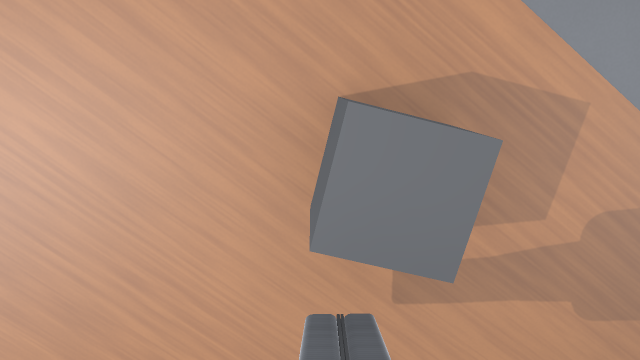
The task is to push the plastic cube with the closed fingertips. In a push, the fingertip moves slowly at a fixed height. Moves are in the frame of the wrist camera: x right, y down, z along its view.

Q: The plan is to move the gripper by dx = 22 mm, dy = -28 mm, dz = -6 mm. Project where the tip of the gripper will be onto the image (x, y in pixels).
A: [430, 234]

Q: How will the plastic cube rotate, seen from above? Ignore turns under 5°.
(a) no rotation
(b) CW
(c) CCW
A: c

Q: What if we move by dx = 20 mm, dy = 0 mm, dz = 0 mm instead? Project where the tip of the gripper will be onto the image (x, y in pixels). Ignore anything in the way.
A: [415, 336]

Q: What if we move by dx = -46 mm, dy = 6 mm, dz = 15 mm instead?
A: [184, 335]
